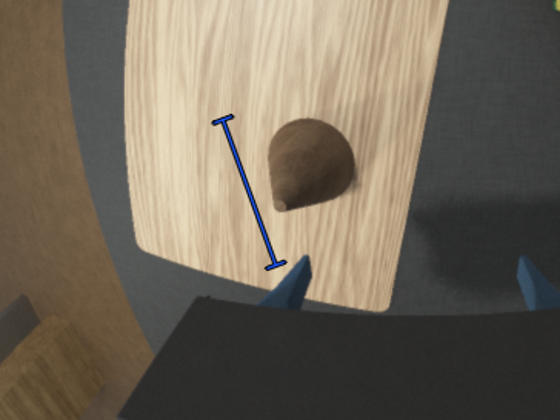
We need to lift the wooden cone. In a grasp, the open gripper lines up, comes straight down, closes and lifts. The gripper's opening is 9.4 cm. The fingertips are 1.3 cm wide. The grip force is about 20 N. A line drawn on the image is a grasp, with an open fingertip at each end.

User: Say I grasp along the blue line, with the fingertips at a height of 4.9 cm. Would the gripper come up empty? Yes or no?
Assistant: Yes
